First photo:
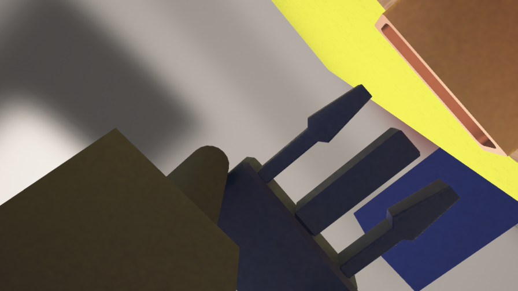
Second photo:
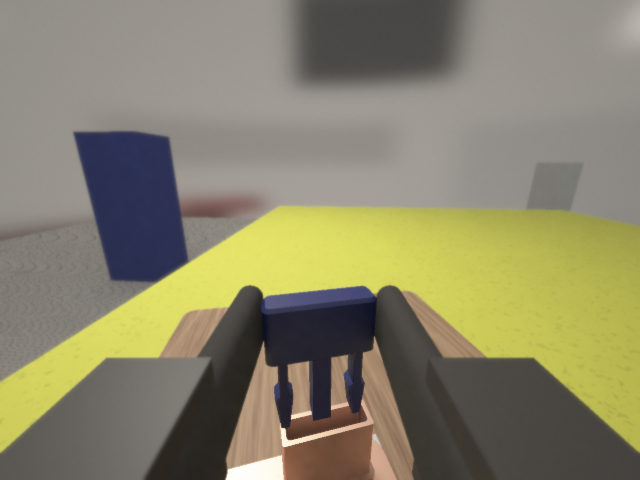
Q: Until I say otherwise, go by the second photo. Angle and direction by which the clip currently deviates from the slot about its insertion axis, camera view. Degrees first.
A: 2° clockwise
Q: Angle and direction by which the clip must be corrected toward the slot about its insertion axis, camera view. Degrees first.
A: 2° counterclockwise
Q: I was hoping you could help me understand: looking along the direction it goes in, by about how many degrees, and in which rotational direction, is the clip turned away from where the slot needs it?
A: 2° clockwise
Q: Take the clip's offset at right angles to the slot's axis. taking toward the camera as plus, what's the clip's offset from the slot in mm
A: +5.3 mm
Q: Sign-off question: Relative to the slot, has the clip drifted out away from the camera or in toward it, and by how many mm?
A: In toward the camera, 5.3 mm
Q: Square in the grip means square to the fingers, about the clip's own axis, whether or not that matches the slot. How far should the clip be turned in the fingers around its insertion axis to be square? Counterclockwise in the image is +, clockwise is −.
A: -13°
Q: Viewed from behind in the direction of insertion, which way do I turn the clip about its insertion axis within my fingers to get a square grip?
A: Clockwise
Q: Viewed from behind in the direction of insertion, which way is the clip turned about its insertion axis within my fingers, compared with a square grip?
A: Anticlockwise
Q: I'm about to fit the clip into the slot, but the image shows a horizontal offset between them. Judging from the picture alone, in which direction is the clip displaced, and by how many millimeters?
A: Left, 2.4 mm.
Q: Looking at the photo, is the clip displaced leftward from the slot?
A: Yes
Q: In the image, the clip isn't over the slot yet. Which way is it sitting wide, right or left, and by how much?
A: Left, 2.4 mm
